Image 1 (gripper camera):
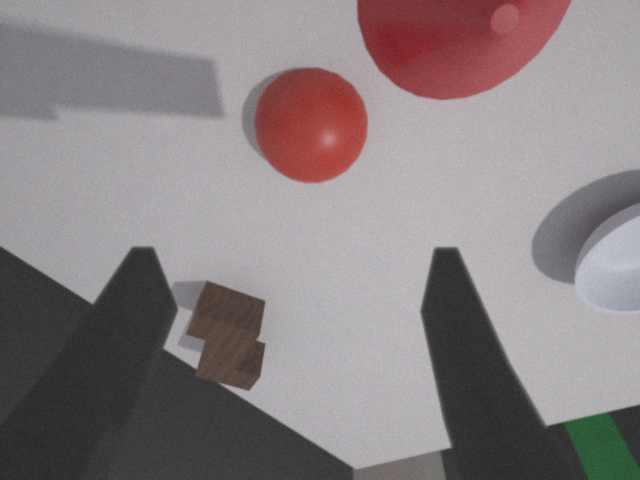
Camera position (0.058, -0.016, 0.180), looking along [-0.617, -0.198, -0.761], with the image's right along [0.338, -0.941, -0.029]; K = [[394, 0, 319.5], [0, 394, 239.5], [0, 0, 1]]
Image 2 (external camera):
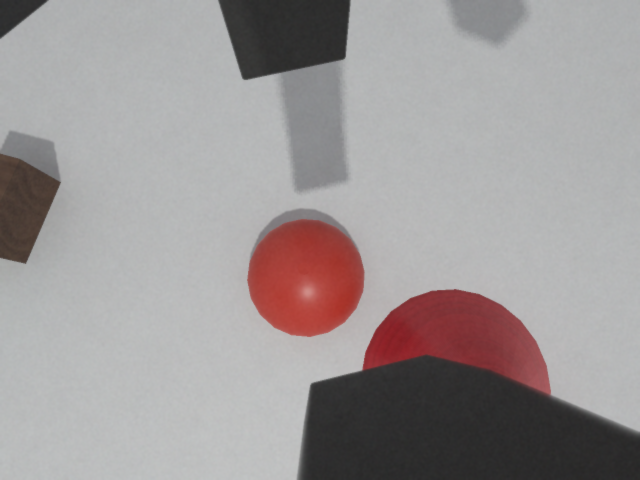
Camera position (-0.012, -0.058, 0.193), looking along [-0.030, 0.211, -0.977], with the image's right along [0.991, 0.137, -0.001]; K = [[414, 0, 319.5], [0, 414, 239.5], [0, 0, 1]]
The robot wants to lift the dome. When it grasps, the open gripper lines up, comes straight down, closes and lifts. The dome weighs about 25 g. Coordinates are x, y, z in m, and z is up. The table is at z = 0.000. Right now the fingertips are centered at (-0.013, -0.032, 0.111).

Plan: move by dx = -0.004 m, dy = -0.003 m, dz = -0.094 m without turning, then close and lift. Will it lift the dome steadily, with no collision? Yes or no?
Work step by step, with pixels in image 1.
Open fingertips: (242, 135) and (391, 134)
Their height above the table: 0.017 m
Way in: clear.
The fingers overlap it by 0.010 m from their tips.
They meet a corner or a slope.
That's too steep for friction to hold.
Answer: No

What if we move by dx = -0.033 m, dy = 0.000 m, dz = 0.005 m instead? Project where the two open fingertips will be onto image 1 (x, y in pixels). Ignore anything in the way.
(151, 362) and (372, 365)

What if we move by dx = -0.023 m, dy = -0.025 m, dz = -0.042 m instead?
(263, 258) and (434, 258)
